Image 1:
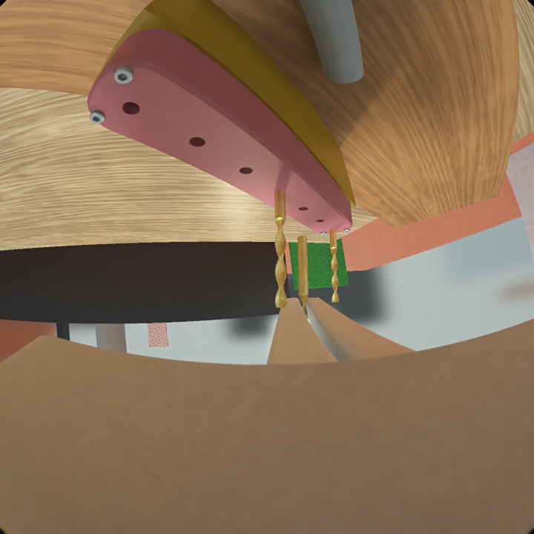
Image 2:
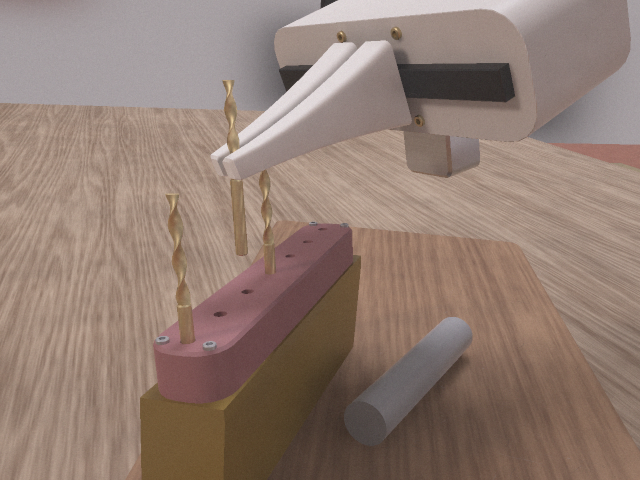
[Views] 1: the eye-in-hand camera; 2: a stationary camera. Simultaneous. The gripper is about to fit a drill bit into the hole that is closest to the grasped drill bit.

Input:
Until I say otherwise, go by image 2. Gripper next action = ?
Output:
Shift the drill bit 1 mm right and 1 mm closer to the camera. Then slide it straight in.
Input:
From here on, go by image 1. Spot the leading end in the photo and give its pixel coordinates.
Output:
[302, 237]
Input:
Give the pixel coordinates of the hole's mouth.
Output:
[303, 208]
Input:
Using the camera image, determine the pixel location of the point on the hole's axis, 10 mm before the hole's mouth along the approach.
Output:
[304, 227]
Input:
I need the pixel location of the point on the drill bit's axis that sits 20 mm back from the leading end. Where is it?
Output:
[303, 276]
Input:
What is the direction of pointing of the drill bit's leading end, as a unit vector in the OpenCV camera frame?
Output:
[0.00, -0.99, 0.13]
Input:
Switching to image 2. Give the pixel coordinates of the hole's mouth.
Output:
[247, 291]
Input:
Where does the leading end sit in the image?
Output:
[242, 254]
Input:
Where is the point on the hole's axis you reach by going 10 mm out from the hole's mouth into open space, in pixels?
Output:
[245, 267]
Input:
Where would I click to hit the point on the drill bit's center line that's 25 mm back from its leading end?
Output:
[237, 190]
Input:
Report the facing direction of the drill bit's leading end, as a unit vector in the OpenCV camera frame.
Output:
[0.04, 0.96, 0.28]
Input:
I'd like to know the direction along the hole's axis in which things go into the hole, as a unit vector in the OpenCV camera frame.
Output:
[0.04, 0.96, 0.28]
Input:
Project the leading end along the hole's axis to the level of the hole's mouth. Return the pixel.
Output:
[245, 291]
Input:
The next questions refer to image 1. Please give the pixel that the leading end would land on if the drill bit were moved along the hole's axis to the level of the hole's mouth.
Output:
[301, 209]
